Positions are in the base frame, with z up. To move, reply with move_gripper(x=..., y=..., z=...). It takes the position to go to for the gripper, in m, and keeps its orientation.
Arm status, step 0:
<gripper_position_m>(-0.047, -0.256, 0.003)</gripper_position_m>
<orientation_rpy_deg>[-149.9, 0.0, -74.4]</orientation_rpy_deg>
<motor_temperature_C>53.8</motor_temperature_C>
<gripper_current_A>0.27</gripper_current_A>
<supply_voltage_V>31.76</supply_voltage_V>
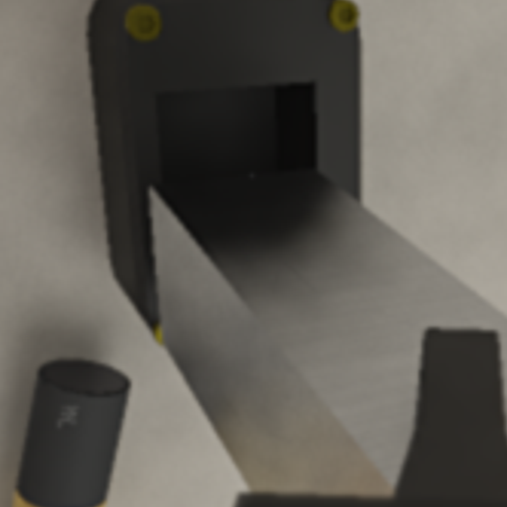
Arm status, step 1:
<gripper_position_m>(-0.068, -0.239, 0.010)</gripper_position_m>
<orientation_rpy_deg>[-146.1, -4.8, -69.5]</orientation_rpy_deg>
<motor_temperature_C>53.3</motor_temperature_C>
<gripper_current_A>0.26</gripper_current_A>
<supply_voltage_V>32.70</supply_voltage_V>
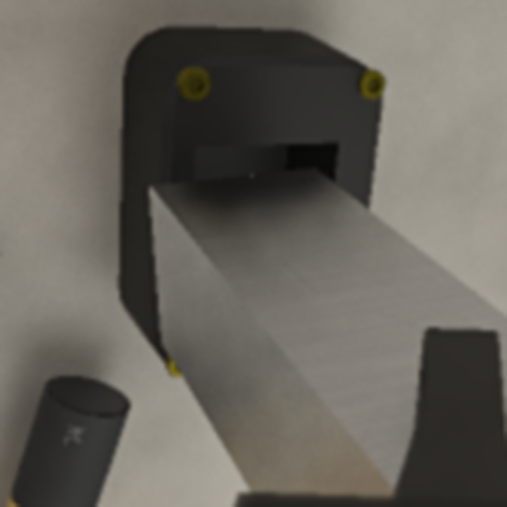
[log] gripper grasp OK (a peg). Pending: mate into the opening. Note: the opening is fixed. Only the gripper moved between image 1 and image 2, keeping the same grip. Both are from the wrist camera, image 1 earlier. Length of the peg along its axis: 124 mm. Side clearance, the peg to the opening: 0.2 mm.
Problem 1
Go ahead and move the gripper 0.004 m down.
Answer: move_gripper(x=-0.068, y=-0.239, z=0.006)
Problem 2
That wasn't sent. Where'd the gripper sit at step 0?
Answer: (-0.047, -0.256, 0.003)
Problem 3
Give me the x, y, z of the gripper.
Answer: (-0.068, -0.239, 0.010)
